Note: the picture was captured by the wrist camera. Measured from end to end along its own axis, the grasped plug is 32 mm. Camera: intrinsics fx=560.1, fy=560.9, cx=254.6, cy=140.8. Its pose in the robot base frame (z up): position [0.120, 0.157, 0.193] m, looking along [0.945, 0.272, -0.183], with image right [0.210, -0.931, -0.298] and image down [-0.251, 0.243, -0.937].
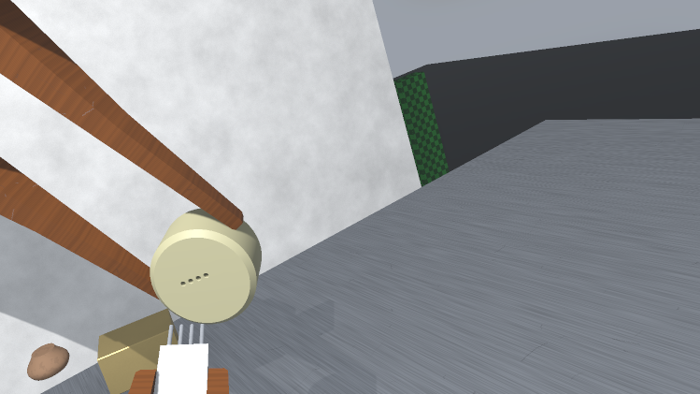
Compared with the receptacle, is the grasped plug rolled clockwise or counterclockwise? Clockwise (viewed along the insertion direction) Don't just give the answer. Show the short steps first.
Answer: Across its tip, its midline runs from (169, 326) to (204, 325)
Matched to the receptacle, that would run from (171, 332) to (202, 319)
So it's rolled about 26° clockwise
=> Clockwise

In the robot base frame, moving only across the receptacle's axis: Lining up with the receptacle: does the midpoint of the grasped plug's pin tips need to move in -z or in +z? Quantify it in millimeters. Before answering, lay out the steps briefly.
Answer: Move right ≈ -2.4 mm, along [0.11, -0.78, -0.61]
Move away from the camera ≈ 3.6 mm, along [0.03, 0.62, -0.79]
z: -2.4 × -0.61 + 3.6 × -0.79 = -1.4 mm
=> -z, 1.4 mm

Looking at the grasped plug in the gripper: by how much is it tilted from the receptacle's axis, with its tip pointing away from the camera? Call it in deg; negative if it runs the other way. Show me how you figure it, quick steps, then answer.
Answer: Tip at (186, 325)
10 mm back along its center line: (184, 357)
If it were straight, that would be at (176, 352)
The difference has a component of 2.0 px away from the camera
At about 3.5 px/mm, that's 2.0 / 3.5 = 0.6 mm
Its tail end leans asin(0.6 / 10) = 3° that way, so its tip points towards the camera
=> -3

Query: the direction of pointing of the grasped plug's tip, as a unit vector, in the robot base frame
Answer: [0.95, 0.19, 0.25]

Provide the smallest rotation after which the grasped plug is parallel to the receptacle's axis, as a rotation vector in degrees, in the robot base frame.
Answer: [0, 9, -7]

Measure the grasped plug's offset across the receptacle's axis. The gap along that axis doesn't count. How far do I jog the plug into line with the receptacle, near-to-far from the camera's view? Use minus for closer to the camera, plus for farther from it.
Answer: +3.6 mm

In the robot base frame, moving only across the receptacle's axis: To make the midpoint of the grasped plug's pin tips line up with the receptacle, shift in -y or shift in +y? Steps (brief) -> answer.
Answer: Move right ≈ -2.4 mm, along [0.11, -0.78, -0.61]
Move away from the camera ≈ 3.6 mm, along [0.03, 0.62, -0.79]
y: -2.4 × -0.78 + 3.6 × 0.62 = 4.1 mm
=> +y

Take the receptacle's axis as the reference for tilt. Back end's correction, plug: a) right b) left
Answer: b

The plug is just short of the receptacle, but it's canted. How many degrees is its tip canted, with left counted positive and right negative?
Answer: +11°
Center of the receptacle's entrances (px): (194, 279)
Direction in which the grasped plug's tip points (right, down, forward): [-0.05, -0.43, 0.90]
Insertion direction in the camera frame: [0.11, -0.32, 0.94]

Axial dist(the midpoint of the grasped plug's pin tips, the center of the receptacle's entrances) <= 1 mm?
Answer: No
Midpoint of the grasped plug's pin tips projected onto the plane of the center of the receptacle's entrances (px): (206, 272)
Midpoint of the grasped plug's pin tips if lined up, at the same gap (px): (173, 333)
